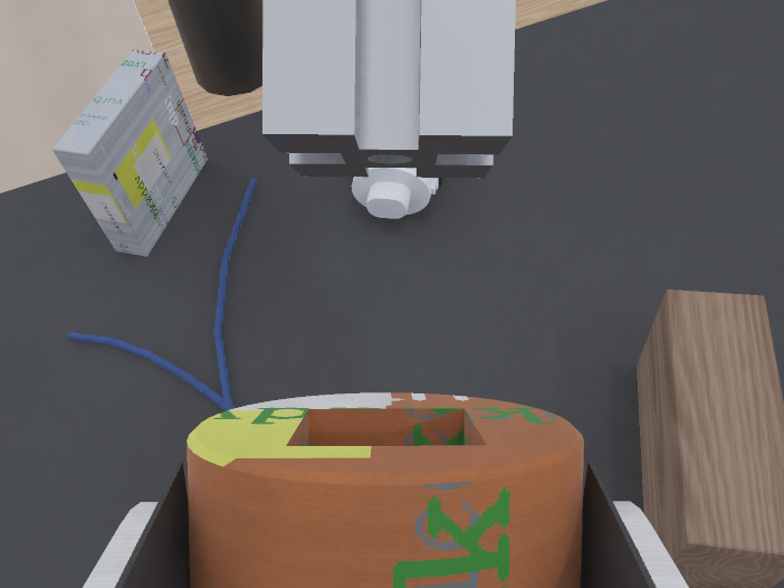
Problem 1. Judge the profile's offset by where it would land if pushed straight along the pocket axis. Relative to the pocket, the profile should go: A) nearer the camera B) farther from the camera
B
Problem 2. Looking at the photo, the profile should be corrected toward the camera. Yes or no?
No
